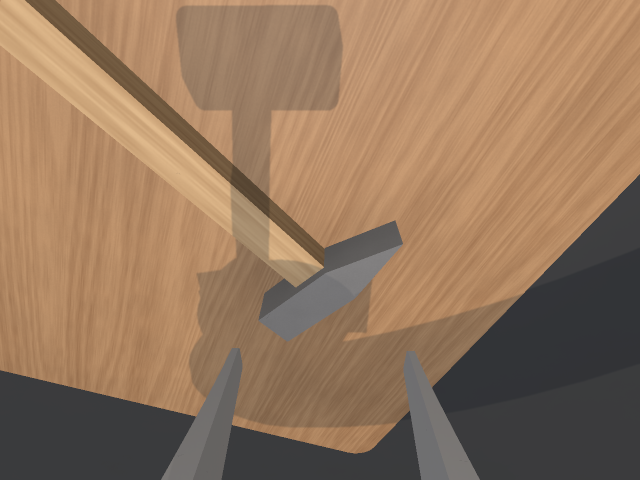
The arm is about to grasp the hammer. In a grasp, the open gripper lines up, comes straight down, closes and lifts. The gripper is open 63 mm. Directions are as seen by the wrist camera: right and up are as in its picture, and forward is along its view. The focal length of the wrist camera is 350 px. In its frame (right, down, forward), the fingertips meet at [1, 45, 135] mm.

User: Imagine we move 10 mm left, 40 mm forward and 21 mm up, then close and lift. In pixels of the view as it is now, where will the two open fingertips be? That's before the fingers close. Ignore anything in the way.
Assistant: [238, 288] and [364, 290]

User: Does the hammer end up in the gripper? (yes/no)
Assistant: no

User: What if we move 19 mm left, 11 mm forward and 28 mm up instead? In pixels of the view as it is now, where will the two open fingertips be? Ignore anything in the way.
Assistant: [200, 280] and [351, 282]

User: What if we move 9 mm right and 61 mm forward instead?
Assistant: [281, 320] and [394, 321]
